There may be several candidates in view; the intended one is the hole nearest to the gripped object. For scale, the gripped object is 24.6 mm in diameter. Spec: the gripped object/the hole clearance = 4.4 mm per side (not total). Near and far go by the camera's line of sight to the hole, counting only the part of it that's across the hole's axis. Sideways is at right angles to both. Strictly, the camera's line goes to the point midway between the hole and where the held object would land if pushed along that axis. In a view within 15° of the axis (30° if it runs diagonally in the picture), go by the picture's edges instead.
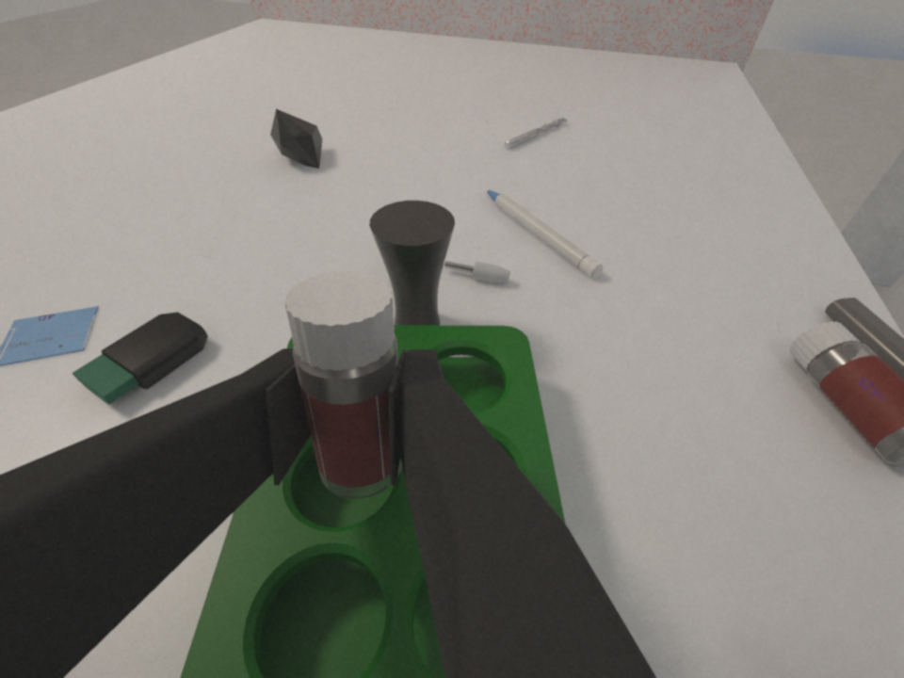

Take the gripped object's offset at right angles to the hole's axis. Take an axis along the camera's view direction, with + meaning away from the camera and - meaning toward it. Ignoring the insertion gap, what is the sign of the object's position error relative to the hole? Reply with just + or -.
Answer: -

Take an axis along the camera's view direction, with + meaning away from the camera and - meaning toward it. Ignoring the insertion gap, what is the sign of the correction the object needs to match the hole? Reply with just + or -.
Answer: +

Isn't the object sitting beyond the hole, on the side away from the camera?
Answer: No

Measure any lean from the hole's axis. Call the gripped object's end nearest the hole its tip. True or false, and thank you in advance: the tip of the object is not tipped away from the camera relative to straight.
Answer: True

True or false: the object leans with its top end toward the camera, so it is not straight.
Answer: False

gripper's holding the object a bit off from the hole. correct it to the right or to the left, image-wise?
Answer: to the left

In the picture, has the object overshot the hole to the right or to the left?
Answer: It has overshot to the right.

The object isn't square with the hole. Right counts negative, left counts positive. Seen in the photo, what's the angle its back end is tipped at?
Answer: -4°

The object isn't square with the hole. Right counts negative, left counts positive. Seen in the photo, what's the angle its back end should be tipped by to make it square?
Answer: 4°
